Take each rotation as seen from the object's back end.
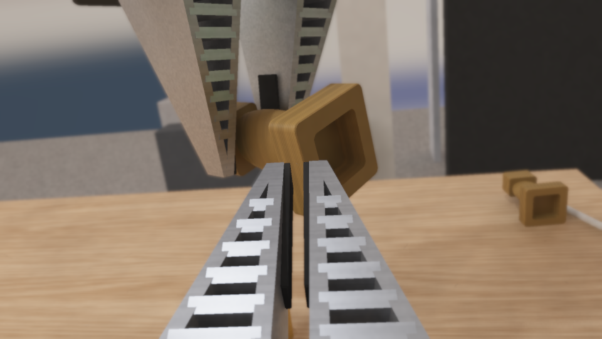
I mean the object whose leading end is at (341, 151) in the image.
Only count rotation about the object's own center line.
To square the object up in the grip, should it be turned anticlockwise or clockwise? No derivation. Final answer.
Anticlockwise
